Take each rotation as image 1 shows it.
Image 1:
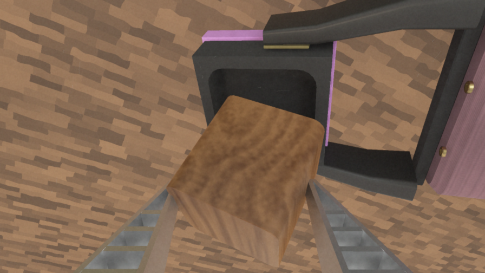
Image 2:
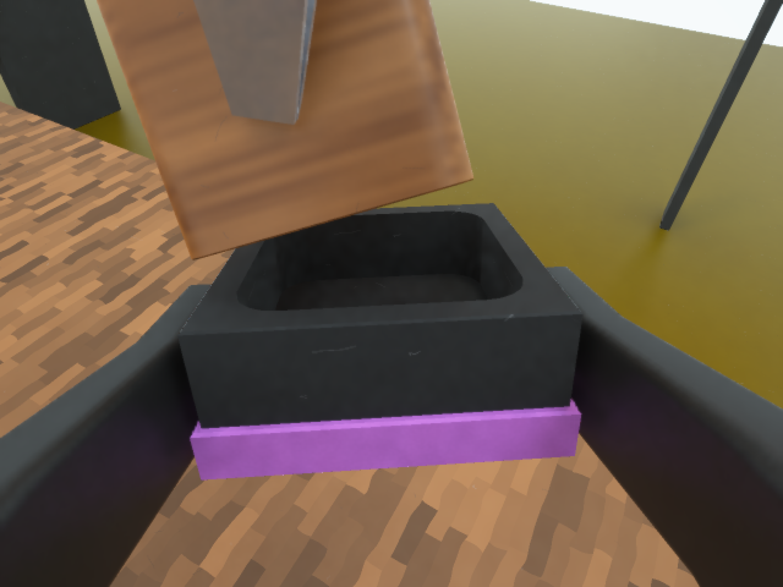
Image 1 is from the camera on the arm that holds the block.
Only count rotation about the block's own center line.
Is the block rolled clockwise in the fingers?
No

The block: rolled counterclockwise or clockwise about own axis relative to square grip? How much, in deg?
6° counterclockwise
